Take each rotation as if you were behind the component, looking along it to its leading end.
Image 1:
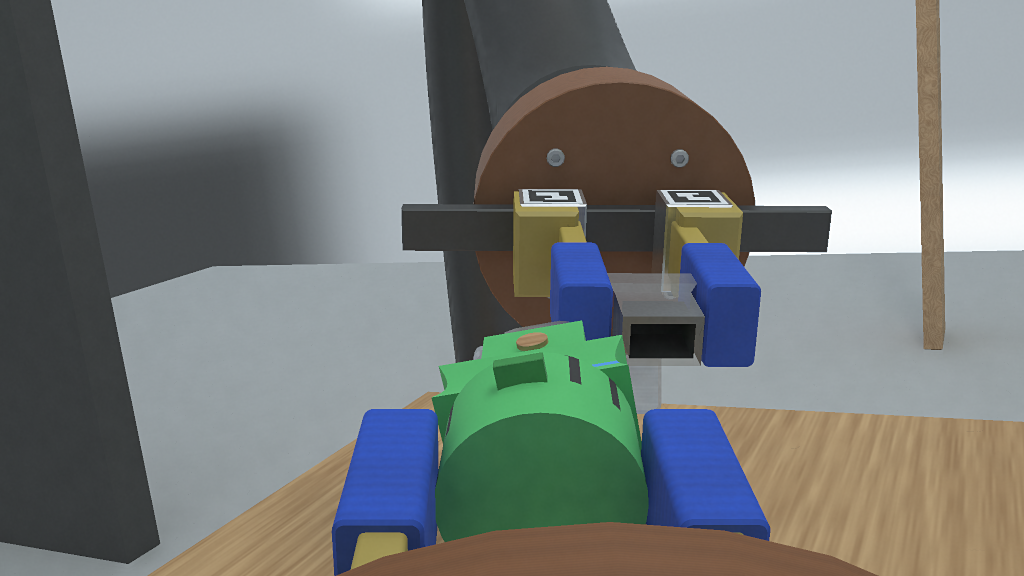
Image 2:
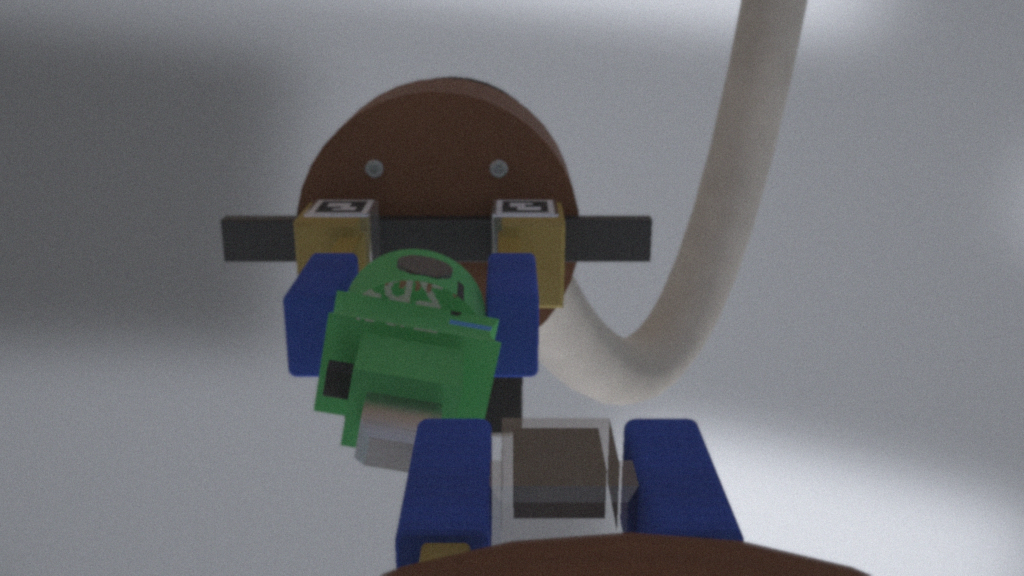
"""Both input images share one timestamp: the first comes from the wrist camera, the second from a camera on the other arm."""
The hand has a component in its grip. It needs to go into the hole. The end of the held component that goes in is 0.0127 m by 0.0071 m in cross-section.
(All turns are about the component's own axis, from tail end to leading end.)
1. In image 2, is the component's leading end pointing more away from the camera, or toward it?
toward
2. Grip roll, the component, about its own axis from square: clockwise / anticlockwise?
anticlockwise
